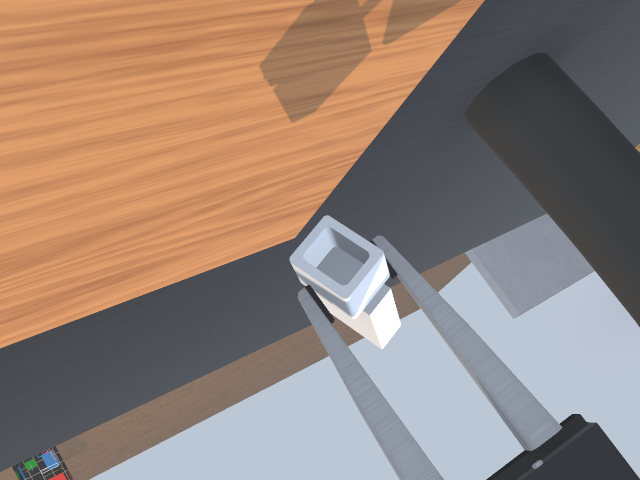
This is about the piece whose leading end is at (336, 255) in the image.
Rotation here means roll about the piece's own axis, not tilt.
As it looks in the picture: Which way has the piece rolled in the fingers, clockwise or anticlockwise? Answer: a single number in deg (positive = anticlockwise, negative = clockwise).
16.6
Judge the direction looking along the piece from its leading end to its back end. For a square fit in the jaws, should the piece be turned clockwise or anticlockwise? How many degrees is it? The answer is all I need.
clockwise, 16.6°
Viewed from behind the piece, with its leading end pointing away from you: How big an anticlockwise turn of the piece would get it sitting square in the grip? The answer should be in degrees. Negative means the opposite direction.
16.6
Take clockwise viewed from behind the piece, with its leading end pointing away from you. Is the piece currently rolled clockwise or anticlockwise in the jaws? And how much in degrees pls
clockwise, 16.6°
